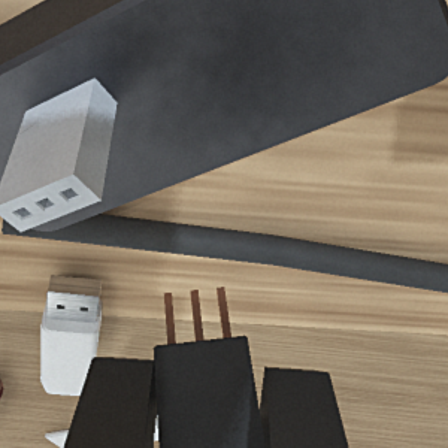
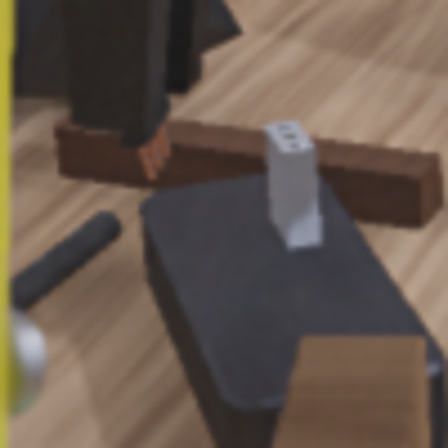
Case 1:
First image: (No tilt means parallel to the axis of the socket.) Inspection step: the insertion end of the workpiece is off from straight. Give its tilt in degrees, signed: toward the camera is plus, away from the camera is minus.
10°
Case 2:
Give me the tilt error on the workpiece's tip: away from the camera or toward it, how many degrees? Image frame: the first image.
Toward the camera, 10°
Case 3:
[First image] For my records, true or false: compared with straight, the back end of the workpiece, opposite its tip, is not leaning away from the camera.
False
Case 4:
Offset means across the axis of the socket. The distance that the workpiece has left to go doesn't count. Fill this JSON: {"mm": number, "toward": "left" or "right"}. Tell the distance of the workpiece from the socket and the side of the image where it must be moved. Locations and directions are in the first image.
{"mm": 19.6, "toward": "left"}
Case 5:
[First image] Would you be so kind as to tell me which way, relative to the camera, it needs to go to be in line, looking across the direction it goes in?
Toward the camera
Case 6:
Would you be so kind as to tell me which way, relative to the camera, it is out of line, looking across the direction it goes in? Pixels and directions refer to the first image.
Away from the camera
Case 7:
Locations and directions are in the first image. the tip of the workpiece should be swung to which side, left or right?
right
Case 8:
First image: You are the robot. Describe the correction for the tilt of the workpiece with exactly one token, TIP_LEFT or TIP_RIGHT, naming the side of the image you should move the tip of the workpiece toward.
TIP_RIGHT
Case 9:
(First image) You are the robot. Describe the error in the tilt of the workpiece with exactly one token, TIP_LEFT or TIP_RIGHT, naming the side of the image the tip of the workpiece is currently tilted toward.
TIP_LEFT
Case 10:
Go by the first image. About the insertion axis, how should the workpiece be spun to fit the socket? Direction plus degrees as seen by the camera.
CCW 30°
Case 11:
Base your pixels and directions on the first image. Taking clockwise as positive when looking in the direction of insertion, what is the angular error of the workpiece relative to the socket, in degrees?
30°
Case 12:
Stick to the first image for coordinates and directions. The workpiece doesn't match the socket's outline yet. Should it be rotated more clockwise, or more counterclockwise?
It should be rotated more counterclockwise.
